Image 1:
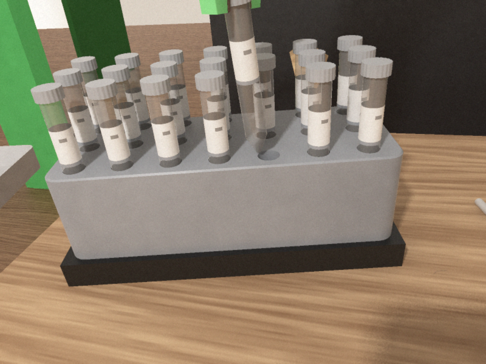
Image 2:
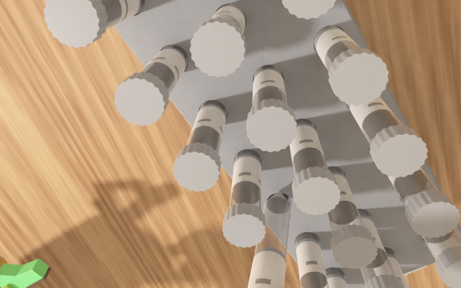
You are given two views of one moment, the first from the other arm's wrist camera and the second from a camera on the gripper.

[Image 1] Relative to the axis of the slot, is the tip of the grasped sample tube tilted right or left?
right
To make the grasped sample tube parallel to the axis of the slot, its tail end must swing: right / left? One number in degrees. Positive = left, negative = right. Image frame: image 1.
-4
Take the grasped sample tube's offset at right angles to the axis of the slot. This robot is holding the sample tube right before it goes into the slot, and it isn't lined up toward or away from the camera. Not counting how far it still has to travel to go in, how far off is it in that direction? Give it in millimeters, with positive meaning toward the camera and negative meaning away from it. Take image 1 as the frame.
-3.5 mm
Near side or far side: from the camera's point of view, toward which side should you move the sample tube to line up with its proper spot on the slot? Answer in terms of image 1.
Near side
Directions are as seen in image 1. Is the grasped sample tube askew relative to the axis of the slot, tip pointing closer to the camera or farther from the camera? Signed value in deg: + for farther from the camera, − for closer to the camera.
6
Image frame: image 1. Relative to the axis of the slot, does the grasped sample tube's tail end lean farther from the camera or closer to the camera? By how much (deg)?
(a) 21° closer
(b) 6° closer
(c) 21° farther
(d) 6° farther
b
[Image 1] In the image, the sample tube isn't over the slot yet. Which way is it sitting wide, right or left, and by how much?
Left, 6.1 mm
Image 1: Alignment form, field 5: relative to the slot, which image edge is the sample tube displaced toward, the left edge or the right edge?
Left edge
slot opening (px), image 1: [268, 155]
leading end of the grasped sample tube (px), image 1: [258, 150]
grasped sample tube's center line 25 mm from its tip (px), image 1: [253, 115]
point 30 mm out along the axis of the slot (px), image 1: [266, 108]
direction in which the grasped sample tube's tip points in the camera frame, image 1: [0.15, 0.79, 0.60]
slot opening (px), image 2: [279, 203]
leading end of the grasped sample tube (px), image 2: [279, 194]
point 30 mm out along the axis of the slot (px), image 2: [282, 243]
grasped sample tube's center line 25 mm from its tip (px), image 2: [274, 225]
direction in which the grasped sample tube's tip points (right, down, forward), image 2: [0.20, -0.45, 0.87]
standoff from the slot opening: 1.6 mm
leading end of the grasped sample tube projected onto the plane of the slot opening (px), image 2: [279, 192]
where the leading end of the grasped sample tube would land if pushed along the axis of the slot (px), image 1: [258, 153]
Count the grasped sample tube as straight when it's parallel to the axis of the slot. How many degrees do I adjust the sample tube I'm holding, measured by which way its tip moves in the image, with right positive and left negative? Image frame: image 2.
-7°
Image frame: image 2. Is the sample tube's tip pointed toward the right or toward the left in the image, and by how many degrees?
Toward the right, 7°
